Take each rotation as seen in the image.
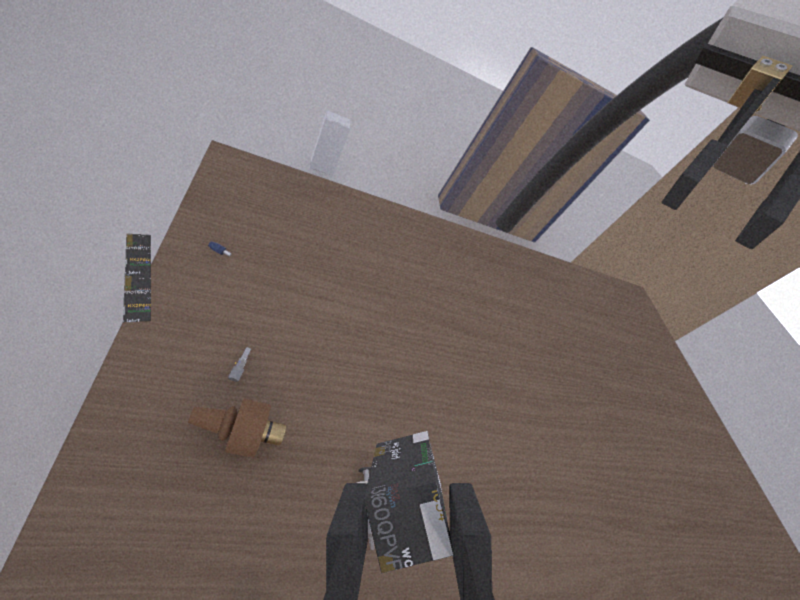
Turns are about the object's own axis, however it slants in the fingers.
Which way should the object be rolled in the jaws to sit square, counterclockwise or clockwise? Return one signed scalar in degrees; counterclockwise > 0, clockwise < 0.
-13.8

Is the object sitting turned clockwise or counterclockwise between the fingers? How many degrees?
Counterclockwise, 13.8°
